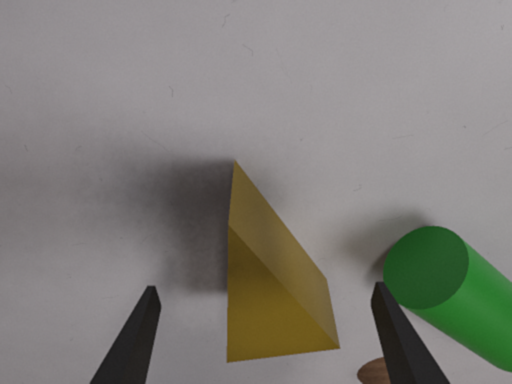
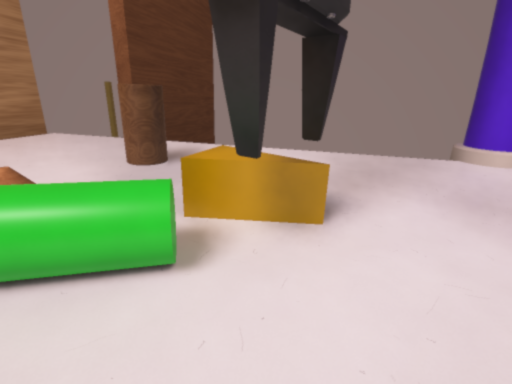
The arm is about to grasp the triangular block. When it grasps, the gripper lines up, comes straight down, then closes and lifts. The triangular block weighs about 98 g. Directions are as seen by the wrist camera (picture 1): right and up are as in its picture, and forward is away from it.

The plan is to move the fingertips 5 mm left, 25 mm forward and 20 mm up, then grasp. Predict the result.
It's held firmly, and lifts cleanly.

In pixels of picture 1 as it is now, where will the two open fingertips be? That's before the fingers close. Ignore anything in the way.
[162, 231] and [342, 228]

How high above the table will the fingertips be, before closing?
19 mm

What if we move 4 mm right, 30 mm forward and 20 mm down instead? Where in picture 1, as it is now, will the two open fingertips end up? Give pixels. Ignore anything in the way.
[185, 320] and [359, 317]

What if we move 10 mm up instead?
[158, 268] and [372, 264]

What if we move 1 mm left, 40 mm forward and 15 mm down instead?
[178, 302] and [342, 300]
